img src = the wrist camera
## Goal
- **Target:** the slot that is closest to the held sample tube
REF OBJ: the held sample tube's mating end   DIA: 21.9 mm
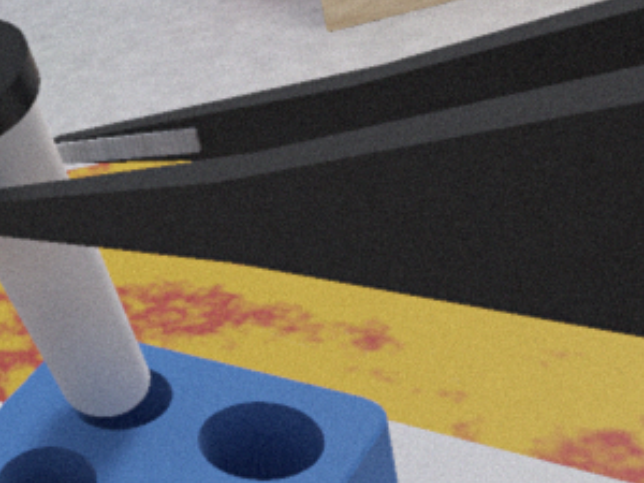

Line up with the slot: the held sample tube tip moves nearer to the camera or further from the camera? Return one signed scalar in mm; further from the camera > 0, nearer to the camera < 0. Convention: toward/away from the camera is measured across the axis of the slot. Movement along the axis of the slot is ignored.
2.9
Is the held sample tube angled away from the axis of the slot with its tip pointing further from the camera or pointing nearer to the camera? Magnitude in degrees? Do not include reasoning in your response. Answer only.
19° further
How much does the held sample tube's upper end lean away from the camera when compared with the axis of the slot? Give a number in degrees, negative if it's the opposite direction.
-19
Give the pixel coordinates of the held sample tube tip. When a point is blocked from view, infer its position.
(104, 380)
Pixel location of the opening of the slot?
(120, 396)
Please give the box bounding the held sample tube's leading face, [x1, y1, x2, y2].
[65, 348, 145, 414]
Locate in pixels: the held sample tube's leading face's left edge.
(66, 390)
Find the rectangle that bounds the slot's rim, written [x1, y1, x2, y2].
[71, 365, 172, 430]
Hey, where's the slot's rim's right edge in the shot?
(171, 385)
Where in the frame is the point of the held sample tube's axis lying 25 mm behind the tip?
(80, 331)
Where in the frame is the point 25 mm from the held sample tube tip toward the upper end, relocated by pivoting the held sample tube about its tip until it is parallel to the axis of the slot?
(79, 307)
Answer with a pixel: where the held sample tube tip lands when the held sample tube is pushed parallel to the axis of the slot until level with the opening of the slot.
(113, 405)
